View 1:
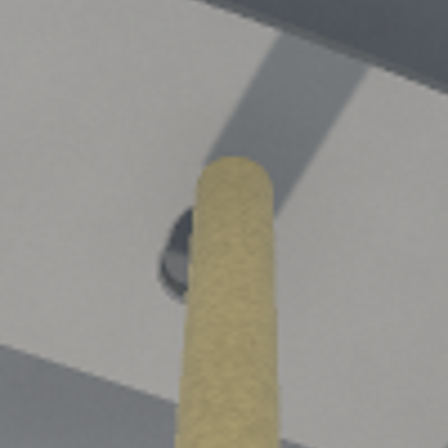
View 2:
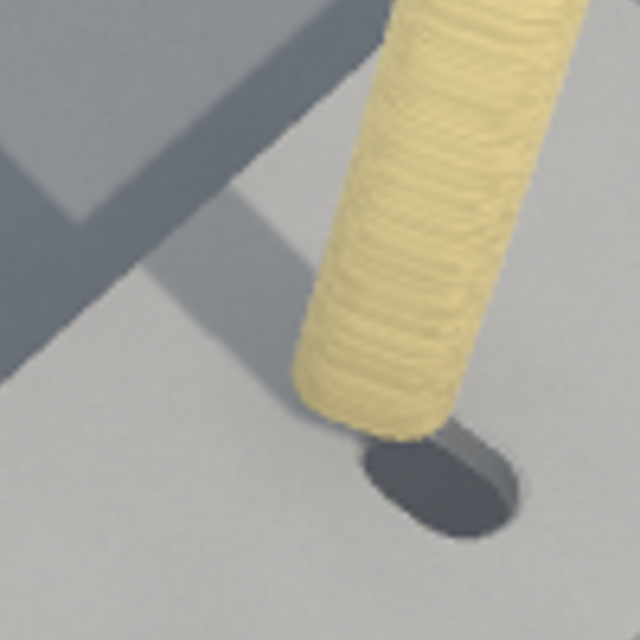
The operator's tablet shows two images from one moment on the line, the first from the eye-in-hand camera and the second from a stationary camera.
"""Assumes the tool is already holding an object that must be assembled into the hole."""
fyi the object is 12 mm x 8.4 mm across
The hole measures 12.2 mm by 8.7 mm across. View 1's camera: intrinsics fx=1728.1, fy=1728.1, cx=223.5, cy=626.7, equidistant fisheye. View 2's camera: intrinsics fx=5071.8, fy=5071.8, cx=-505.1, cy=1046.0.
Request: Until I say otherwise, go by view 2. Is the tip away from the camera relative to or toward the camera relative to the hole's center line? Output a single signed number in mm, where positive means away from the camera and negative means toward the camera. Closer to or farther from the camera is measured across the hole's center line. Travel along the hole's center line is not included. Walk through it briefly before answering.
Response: View 2: tip at (372, 386), hole at (441, 468)
View 1: tip at (234, 206), hole at (205, 254)
Let g be the gap along the axis, d the offset away from view 2's camera, and s the offset to the right in view 2
s ≈ -6.4 mm
In view 2 it looks 4.1 mm out along the axis: 0.58 g + 0.81 d + 0.01 s = 4.1
In view 1 it looks 2.8 mm across the axis (right is positive): 0.99 d + 0.13 s = 2.8
Solving: g = 2.1 mm, d = 3.7 mm
Answer: +3.7

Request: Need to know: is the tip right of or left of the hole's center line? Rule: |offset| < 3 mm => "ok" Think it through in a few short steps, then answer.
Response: Tip at (372, 386), hole at (441, 468)
Gap along the axis ≈ 2.1 mm
Pushed straight in, it lands at (367, 403)
Its miss has a component of 90.4 px left
Scale that way ≈ 14.01 px/mm
Offset = 90.4 / 14.01 = 6.5 mm
Answer: Left

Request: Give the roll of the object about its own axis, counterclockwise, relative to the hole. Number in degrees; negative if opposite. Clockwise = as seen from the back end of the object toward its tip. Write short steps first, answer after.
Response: Across its tip, its midline runs from (300, 360) to (444, 412)
Matched to the hole, that would run from (313, 342) to (431, 431)
So it's rolled about 21° counterclockwise
Answer: +21

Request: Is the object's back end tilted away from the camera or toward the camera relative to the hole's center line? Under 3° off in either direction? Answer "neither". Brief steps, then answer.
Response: If it were straight, the object would be seen about 36° from end-on
It's seen about 36° from end-on
Its back end leans 36 - 36 = 0°
Answer: neither
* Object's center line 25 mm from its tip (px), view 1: (231, 303)
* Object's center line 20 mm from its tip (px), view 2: (424, 218)
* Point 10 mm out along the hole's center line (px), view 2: (468, 388)
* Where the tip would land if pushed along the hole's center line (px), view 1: (234, 199)

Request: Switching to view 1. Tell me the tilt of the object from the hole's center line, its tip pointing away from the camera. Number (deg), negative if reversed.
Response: 0

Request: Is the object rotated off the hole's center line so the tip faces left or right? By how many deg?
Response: 0°
